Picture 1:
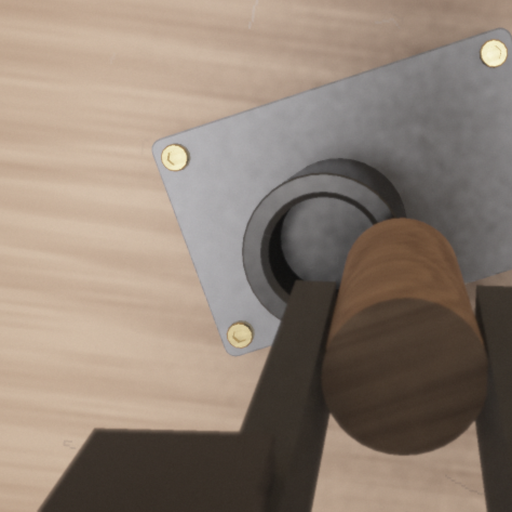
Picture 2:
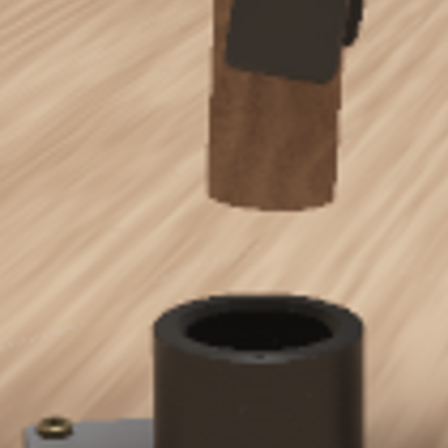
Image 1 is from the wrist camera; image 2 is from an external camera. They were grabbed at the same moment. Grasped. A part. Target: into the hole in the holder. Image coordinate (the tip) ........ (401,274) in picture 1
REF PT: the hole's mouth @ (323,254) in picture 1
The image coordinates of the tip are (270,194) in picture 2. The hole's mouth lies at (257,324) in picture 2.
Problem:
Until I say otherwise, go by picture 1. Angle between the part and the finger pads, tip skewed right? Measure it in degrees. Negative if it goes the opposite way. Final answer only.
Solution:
-1
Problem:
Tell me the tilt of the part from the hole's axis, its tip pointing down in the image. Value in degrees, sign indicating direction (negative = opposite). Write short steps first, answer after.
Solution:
Tip at (401,274)
30 mm back along its center line: (404,334)
If it were straight, that would be at (399,323)
The difference has a component of 10.7 px down in the image
At about 6.9 px/mm, that's 10.7 / 6.9 = 1.6 mm
Its rear end leans asin(1.6 / 30) = 3° that way, so its tip points up in the image
Answer: -3
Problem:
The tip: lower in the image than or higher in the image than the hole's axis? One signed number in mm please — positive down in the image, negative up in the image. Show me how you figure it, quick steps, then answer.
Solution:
Tip at (401,274), hole at (323,254)
Gap along the axis ≈ 16.8 mm
Pushed straight in, it lands at (402,254)
Its miss has a component of 0.3 px down in the image
Scale that way ≈ 4.91 px/mm
Offset = 0.3 / 4.91 = 0.1 mm
Answer: 0.1
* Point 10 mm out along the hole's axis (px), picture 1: (317,265)
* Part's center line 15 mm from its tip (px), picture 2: (274,104)
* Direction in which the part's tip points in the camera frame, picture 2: [0.00, 0.96, 0.26]
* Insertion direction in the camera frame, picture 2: [0.05, 0.96, 0.27]
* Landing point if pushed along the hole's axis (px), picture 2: (270,293)
